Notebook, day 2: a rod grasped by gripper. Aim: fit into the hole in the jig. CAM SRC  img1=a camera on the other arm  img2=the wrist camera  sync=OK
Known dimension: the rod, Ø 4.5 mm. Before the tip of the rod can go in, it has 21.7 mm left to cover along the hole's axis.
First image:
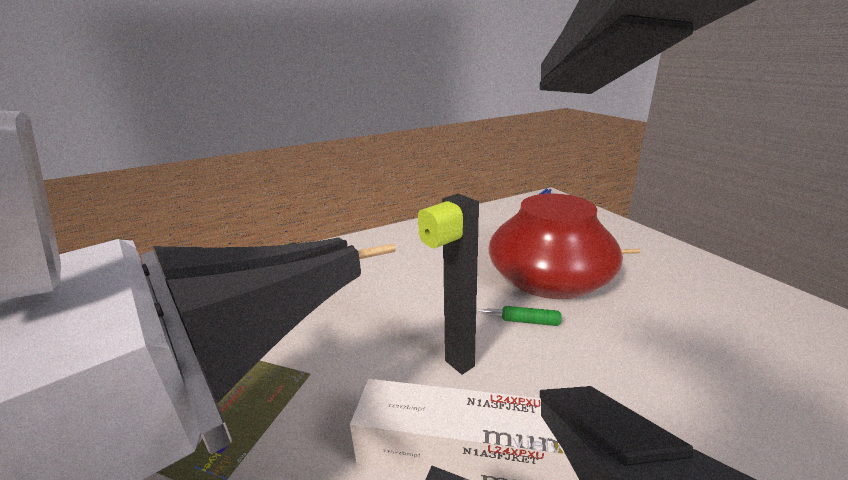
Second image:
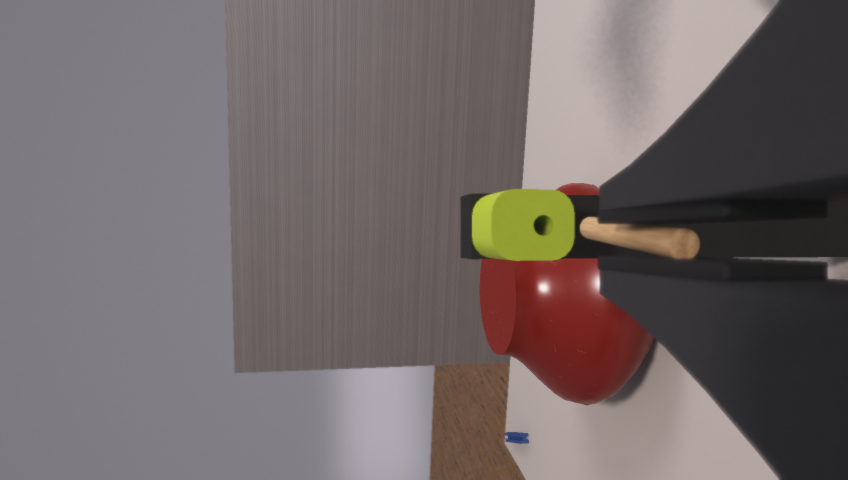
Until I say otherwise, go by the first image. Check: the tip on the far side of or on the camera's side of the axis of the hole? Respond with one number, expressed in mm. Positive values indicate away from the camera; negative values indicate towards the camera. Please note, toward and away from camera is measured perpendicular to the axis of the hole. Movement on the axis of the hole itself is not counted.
1.7
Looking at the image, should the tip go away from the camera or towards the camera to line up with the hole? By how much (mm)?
Towards, 1.7 mm
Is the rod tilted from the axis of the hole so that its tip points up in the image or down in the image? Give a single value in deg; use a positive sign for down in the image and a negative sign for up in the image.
8.3
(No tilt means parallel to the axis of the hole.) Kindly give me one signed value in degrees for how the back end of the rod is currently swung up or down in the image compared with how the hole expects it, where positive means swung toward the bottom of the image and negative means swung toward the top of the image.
-8.3°
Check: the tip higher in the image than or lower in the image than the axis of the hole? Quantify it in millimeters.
Lower, 0.8 mm
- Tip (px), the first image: [393, 247]
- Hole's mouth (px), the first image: [427, 233]
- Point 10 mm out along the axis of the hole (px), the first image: [412, 238]
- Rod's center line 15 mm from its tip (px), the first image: [366, 253]
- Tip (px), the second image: [590, 227]
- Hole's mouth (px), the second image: [543, 225]
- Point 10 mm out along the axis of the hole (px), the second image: [560, 224]
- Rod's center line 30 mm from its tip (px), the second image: [655, 239]
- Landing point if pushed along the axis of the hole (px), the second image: [549, 229]
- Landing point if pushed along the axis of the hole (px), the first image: [426, 235]
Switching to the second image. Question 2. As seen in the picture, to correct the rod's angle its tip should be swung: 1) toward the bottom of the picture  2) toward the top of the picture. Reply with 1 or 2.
1
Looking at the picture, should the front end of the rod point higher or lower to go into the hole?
lower
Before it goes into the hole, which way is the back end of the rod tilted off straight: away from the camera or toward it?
The back end is tilted 7.2° toward the camera.
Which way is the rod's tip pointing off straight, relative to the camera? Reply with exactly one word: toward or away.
away
